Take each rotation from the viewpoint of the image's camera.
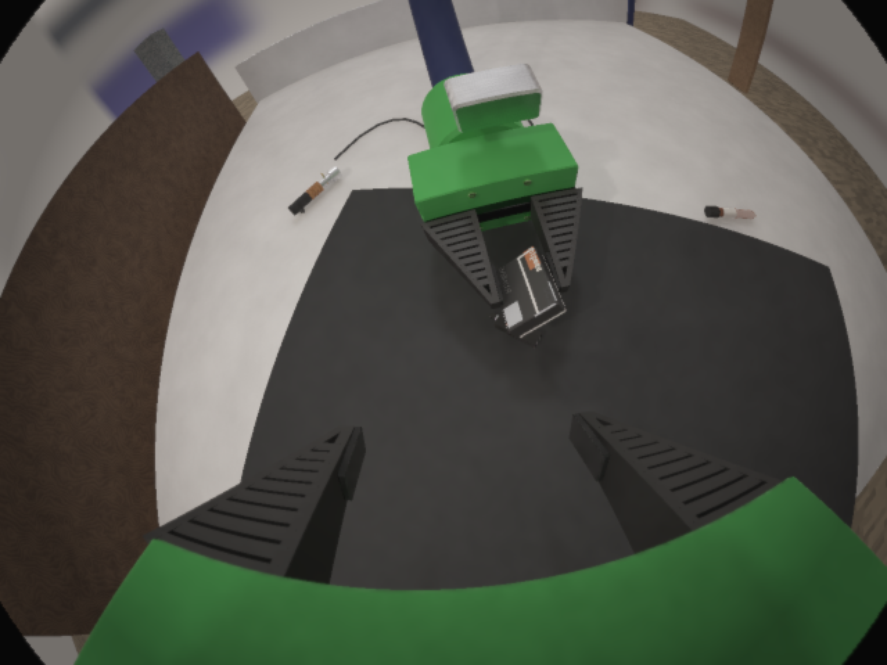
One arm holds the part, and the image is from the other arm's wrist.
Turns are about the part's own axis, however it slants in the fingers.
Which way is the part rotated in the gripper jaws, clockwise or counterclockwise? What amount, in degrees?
30 degrees counterclockwise
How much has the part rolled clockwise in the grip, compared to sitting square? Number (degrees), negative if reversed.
-30
